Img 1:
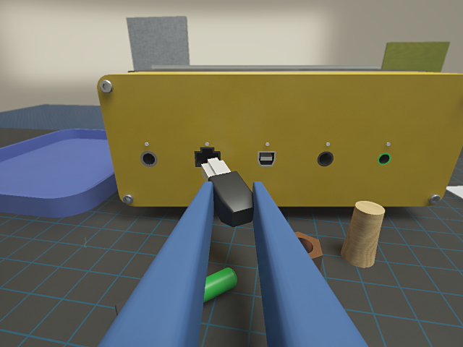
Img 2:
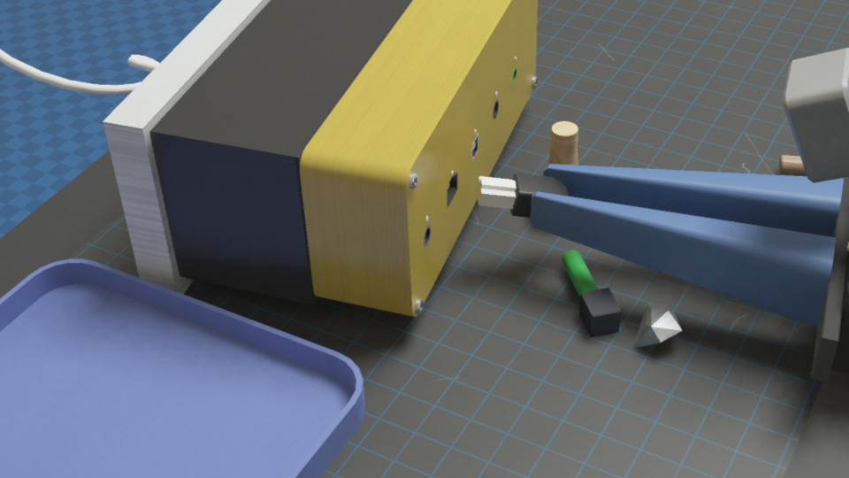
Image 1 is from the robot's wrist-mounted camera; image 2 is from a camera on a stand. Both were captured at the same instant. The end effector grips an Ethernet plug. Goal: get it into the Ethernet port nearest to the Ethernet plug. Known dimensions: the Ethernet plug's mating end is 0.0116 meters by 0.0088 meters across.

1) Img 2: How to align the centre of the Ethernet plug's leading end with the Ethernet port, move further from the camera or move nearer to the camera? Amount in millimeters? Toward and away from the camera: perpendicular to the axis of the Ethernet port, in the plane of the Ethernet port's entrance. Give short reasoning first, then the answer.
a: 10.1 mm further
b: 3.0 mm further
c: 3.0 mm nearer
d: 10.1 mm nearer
Img 2: leading end at [478, 190], Ethernet port at [452, 189]
Img 1: leading end at [212, 167], Ethernet port at [207, 159]
Let g be the gap along the axis, d the offset away from img 2's camera, and s the offset downward in img 2
s ≈ -1.5 mm
In img 2 it looks 11.1 mm out along the axis: 0.97 g + 0.26 d = 11.1
In img 1 it looks 3.3 mm across the axis (right is positive): 0.93 d - 0.37 s = 3.3
Solving: g = 10.7 mm, d = 3.0 mm
Answer: c
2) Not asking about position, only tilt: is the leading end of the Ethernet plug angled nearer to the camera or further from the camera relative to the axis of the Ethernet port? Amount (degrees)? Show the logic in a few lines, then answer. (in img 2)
If it were straight, the Ethernet plug would be seen about 76° from end-on
It's seen about 102° from end-on
Its rear end leans 102 - 76 = 26° further from the camera, so its leading end points nearer to the camera
Answer: Nearer, 26°
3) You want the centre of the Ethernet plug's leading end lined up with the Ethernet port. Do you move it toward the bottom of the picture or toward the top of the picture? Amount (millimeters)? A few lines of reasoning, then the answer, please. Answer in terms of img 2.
Leading end at [478, 190], Ethernet port at [452, 189]
Gap along the axis ≈ 10.7 mm
Pushed straight in, it lands at [454, 186]
Its miss has a component of 3.6 px toward the top of the picture
Scale that way ≈ 2.35 px/mm
Offset = 3.6 / 2.35 = 1.5 mm
Answer: Down, 1.5 mm
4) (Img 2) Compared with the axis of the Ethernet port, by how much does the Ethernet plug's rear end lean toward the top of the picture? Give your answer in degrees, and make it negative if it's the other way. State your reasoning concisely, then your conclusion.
Leading end at [478, 190]
20 mm back along its center line: [524, 195]
If it were straight, that would be at [524, 198]
The difference has a component of 3.3 px toward the top of the picture
At about 2.36 px/mm, that's 3.3 / 2.36 = 1.4 mm
Its rear end leans asin(1.4 / 20) = 4° that way, so its leading end points toward the bottom of the picture
Answer: 4
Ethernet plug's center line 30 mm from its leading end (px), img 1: [234, 204]
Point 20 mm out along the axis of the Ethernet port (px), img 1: [203, 173]
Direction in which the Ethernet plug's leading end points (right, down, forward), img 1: [-0.39, -0.56, 0.73]
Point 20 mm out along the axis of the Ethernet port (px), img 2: [497, 197]
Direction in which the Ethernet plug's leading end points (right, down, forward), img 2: [-0.98, -0.10, -0.17]
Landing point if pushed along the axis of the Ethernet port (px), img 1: [213, 160]
